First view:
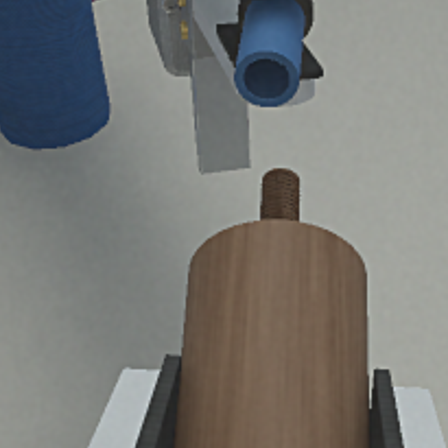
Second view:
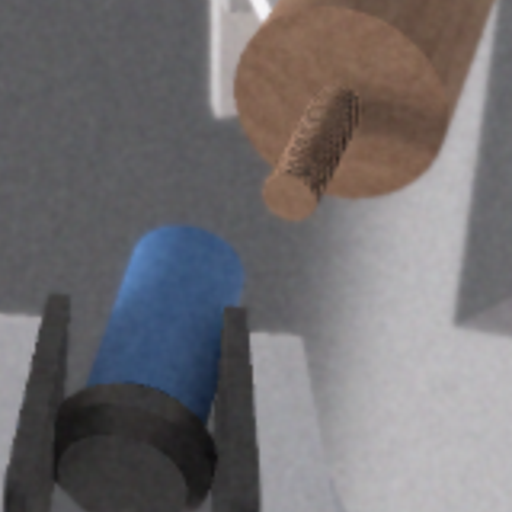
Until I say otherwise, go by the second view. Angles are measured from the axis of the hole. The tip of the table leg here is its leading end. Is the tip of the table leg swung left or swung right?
It's swung left.
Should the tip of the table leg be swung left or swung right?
It should be swung right.
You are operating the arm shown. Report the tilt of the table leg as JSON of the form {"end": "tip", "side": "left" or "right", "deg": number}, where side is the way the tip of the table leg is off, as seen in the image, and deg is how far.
{"end": "tip", "side": "left", "deg": 9}
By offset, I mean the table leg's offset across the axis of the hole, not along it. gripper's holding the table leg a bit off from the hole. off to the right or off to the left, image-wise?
to the right
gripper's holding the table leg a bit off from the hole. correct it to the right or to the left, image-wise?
to the left
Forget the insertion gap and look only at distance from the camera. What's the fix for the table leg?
Move it toward the camera.
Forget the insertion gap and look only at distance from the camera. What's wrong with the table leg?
Too far from the camera.
